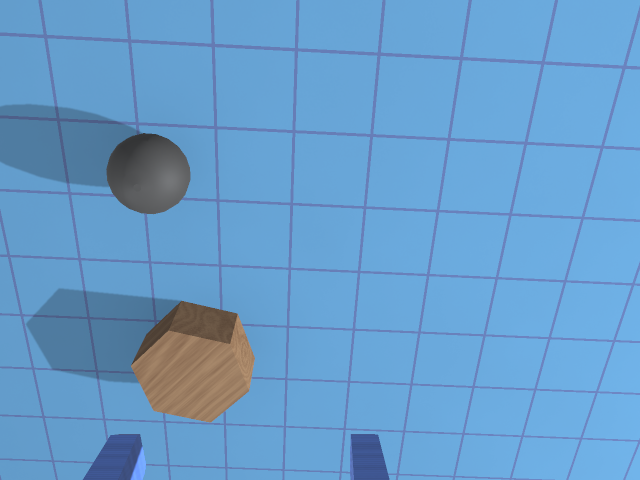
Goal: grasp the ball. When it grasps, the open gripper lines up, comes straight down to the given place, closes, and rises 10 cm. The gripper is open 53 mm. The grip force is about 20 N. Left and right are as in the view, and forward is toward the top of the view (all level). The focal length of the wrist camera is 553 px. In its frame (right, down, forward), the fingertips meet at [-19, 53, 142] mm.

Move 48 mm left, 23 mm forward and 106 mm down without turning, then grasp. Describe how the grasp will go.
It slips out as the fingers close.
